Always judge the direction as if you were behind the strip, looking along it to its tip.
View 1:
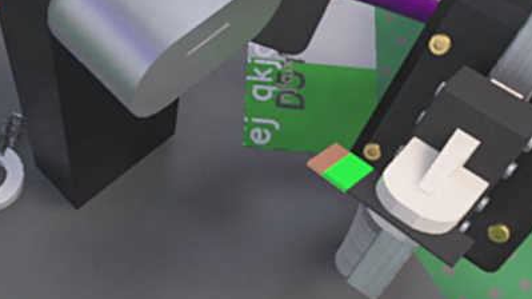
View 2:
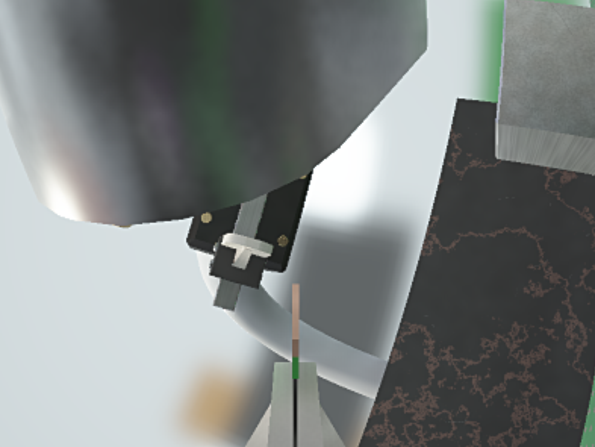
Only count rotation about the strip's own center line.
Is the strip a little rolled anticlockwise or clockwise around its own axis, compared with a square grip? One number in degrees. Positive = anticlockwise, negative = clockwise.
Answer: 0
